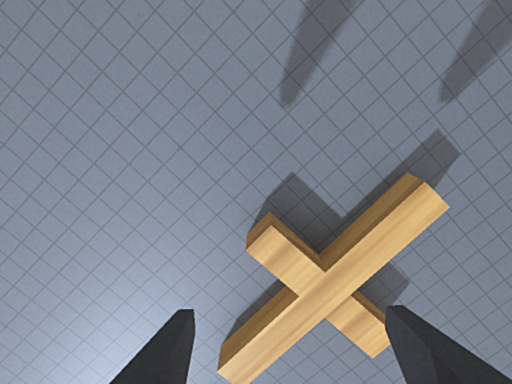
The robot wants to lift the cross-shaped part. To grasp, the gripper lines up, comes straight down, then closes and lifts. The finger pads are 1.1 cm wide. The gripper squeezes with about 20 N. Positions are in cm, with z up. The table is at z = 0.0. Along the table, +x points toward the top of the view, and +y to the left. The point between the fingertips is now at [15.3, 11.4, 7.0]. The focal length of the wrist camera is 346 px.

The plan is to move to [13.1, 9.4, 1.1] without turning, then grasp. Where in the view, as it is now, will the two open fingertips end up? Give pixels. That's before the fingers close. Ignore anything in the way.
[252, 286] and [380, 283]

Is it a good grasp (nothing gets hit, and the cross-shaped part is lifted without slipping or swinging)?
Yes

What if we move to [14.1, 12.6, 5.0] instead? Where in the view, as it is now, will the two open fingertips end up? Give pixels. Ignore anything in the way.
[179, 313] and [340, 310]

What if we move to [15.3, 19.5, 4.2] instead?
[28, 280] and [184, 277]

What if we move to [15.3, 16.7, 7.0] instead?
[55, 319] and [245, 316]

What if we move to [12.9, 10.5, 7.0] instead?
[220, 372] and [402, 369]

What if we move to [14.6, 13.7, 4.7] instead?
[154, 300] and [314, 297]

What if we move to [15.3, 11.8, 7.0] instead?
[185, 319] and [376, 316]

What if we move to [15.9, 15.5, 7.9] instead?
[71, 320] and [277, 316]

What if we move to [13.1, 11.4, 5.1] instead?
[204, 334] and [365, 331]
